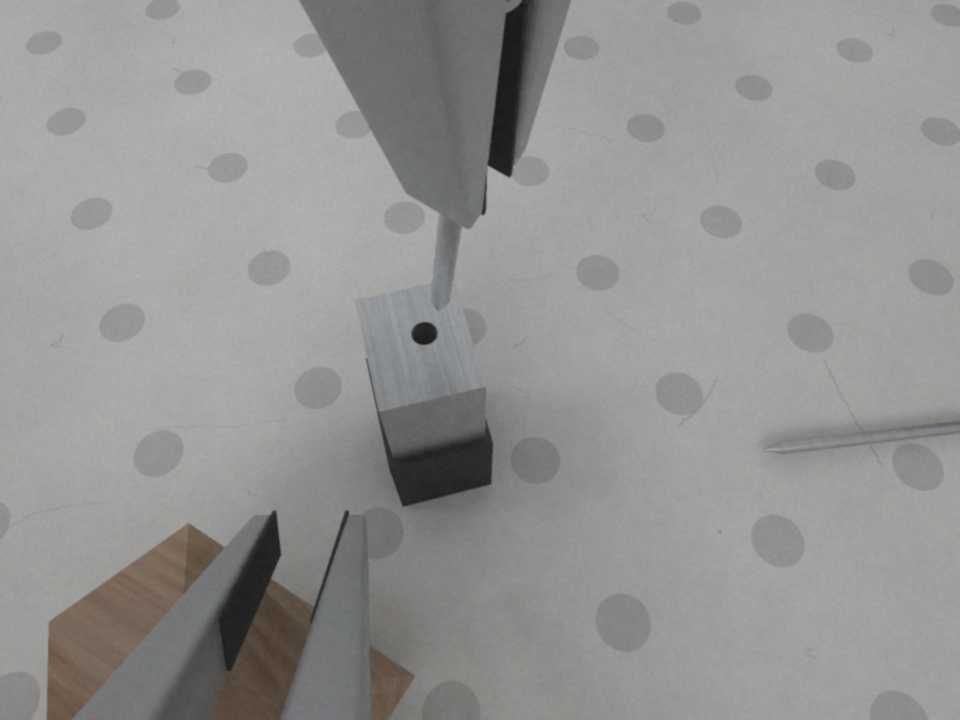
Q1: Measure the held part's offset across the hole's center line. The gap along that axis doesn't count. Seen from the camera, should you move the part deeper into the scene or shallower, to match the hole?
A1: Deeper

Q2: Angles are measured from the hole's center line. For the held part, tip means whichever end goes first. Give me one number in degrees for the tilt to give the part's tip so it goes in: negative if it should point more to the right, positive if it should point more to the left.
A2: -5°

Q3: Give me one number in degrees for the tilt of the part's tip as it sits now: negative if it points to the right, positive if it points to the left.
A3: +5°

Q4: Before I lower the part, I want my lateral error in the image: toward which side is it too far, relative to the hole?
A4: The right.

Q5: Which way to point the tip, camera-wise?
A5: Toward the camera.

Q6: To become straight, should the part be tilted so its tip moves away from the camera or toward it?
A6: It should be tilted so its tip moves toward the camera.

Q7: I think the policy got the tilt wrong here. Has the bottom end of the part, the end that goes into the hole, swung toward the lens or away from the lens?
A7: away
